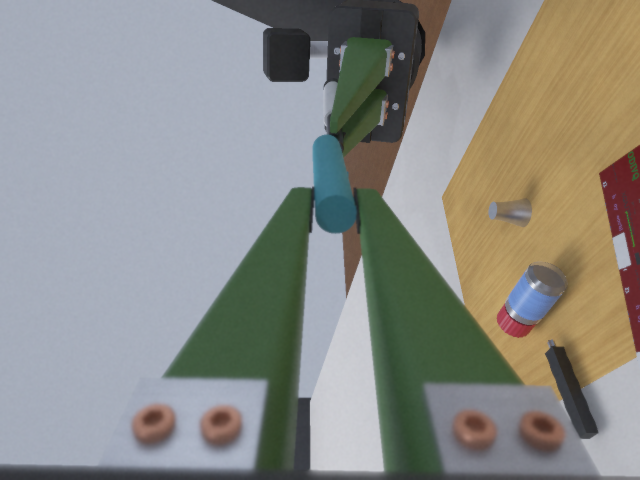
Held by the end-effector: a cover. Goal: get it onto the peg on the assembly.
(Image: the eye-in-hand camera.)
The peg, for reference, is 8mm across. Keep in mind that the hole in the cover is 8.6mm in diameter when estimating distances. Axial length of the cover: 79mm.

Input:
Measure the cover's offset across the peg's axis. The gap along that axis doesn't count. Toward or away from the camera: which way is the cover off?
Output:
Toward the camera
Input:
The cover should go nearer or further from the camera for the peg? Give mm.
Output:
Further, 0.8 mm.
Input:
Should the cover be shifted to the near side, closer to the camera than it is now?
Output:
No
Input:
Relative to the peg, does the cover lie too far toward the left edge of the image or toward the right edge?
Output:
It lies too far toward the left edge.
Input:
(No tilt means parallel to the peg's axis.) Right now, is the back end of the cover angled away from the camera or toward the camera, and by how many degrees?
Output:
Toward the camera, 6 degrees
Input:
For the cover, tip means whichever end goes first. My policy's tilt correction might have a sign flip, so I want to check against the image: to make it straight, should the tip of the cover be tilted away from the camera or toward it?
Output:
The tip should be tilted toward the camera.
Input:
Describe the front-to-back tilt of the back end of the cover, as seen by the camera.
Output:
Leaning toward the camera
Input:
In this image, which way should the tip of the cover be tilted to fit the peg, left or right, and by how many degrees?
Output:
Right, 2 degrees
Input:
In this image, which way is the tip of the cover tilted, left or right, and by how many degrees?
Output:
Left, 2 degrees
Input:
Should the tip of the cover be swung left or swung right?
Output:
It should be swung right.
